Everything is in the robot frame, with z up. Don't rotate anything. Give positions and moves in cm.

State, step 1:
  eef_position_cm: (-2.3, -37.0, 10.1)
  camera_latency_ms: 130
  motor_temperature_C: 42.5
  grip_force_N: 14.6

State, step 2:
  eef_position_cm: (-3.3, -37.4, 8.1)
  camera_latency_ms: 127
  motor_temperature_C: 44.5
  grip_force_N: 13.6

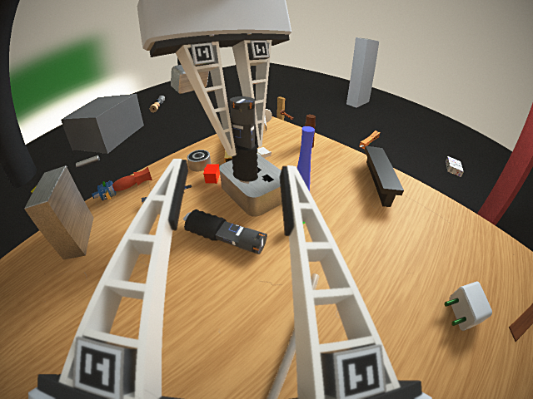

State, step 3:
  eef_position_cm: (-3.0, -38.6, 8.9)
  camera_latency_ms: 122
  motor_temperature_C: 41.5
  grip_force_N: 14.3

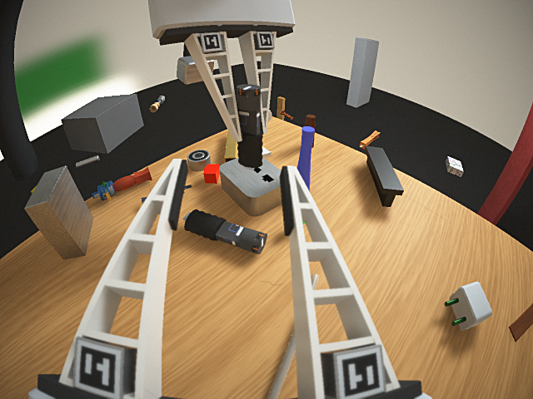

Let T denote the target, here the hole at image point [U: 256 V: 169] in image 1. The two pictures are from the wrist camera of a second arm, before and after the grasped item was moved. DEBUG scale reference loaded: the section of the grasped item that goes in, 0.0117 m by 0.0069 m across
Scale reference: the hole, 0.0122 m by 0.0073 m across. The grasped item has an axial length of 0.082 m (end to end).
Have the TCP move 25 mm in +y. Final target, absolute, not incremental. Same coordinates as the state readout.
(-3.0, -36.1, 8.9)
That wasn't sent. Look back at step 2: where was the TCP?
(-3.3, -37.4, 8.1)
